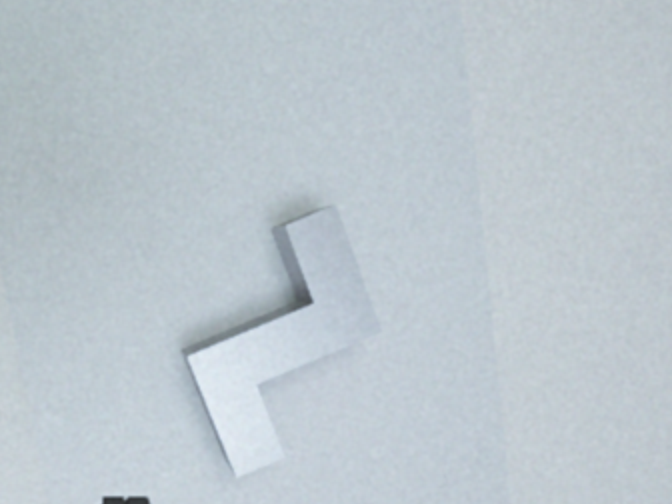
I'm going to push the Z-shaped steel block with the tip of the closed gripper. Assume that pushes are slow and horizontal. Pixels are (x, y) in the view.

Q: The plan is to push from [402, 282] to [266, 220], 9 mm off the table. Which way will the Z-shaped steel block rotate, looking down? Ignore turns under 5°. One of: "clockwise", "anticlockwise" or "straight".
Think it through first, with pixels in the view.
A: In the view, it goes mostly left.
The center of mass is at [277, 341].
The push's line passes above the center of mass.
Pushing left, above the center of mass, turns it counterclockwise.
Answer: anticlockwise
